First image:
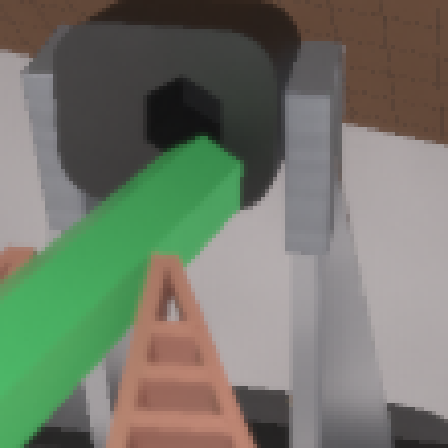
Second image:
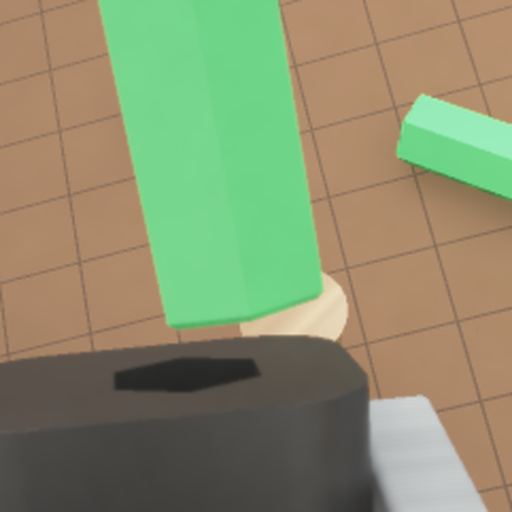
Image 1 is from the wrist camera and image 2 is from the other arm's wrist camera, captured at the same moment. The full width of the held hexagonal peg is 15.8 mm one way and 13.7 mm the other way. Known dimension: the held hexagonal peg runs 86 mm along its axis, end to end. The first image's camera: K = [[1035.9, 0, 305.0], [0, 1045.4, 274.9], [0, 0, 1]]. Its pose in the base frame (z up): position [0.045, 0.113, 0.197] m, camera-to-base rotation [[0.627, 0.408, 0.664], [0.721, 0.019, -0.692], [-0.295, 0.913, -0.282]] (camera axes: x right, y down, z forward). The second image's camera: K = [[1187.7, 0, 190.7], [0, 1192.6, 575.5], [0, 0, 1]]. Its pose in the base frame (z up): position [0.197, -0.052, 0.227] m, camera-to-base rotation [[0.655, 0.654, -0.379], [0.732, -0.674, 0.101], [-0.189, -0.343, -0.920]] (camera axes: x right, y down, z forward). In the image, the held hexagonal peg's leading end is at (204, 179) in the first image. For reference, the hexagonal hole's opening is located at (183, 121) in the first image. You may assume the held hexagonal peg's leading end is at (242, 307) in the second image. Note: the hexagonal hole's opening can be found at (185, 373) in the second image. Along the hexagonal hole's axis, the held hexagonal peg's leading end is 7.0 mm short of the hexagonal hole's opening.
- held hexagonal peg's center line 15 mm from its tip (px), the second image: (209, 130)
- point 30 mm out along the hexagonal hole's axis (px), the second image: (155, 33)
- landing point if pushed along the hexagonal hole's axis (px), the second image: (248, 385)
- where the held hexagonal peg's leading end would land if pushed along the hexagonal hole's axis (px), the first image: (213, 165)
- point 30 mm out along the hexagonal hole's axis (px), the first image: (132, 178)
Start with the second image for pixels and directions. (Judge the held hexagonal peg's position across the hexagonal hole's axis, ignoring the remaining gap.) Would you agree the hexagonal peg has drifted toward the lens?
Yes
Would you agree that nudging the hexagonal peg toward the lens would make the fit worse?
Yes
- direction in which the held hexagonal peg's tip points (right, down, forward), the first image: [0.26, -0.40, 0.88]
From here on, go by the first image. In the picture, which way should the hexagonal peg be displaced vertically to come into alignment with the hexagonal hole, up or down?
Up
